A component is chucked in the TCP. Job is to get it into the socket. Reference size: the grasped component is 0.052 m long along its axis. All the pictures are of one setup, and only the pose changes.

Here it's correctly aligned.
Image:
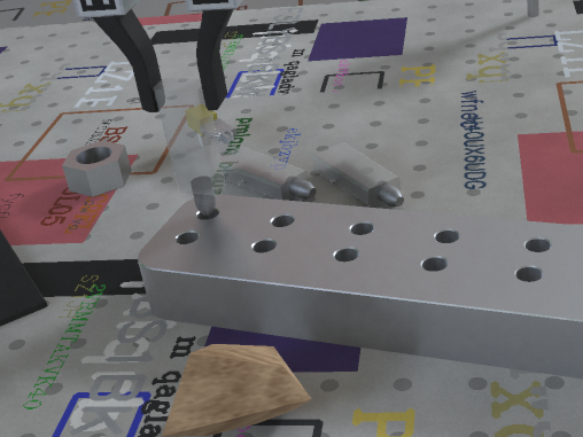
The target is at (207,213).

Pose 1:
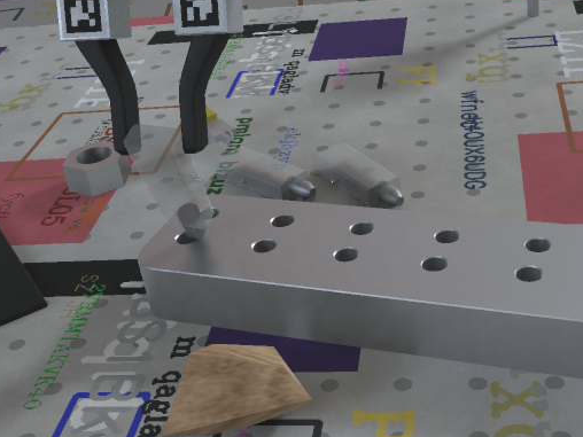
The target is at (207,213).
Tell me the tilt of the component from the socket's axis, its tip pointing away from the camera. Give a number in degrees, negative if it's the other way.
19

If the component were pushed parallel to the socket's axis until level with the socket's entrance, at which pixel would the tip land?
(199,236)

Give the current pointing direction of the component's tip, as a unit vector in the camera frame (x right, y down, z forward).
[0.17, 0.64, 0.75]

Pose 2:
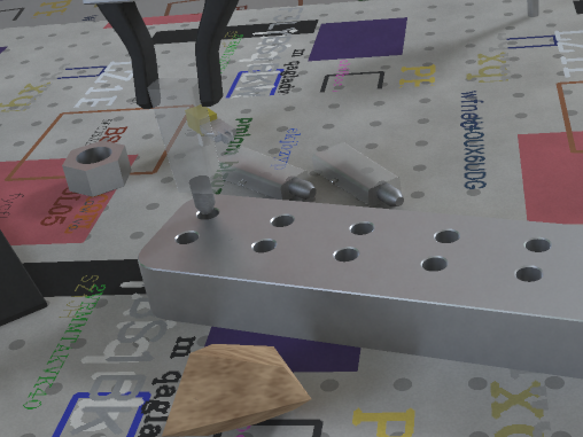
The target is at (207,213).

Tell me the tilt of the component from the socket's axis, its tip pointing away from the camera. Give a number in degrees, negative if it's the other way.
-1

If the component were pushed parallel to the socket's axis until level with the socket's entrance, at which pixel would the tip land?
(207,213)

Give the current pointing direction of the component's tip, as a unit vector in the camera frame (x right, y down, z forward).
[0.16, 0.87, 0.47]

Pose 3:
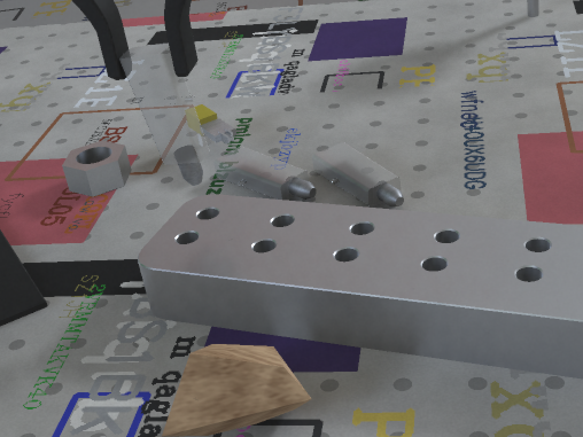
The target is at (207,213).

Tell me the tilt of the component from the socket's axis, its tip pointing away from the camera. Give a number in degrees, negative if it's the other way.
-3

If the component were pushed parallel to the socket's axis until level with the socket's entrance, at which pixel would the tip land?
(204,220)

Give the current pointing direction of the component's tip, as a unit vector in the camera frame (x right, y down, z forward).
[0.26, 0.85, 0.45]

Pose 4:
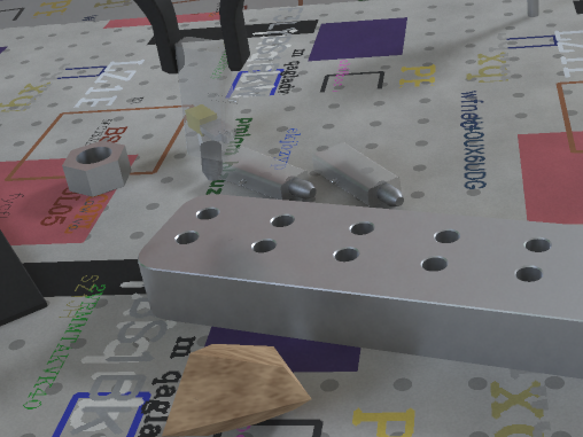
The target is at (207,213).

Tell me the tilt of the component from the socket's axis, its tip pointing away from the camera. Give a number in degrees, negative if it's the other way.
3

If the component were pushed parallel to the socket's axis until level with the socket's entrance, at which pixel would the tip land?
(220,212)

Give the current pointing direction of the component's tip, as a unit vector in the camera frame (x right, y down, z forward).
[0.00, 0.87, 0.50]

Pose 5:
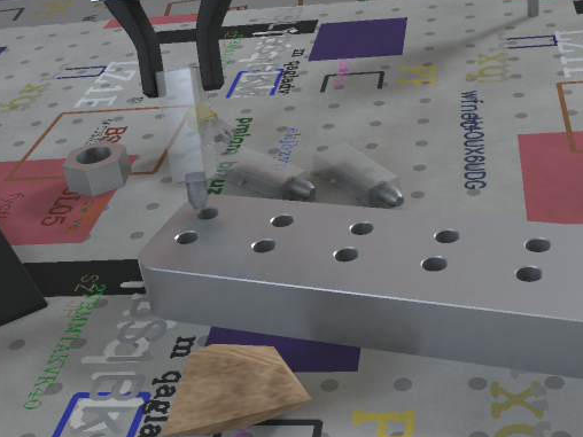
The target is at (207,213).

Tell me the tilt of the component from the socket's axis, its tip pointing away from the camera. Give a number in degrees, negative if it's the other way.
-23

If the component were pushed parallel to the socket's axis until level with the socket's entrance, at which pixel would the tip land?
(200,211)

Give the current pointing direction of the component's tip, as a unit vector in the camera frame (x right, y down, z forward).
[0.13, 0.99, 0.09]

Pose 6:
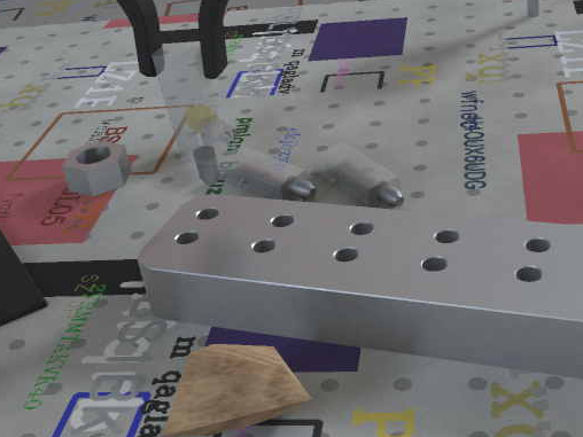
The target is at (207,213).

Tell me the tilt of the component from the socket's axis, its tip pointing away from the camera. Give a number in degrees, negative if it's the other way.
-1

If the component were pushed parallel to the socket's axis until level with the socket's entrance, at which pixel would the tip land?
(217,210)

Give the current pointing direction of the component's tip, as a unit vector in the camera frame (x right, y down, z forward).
[0.16, 0.87, 0.47]
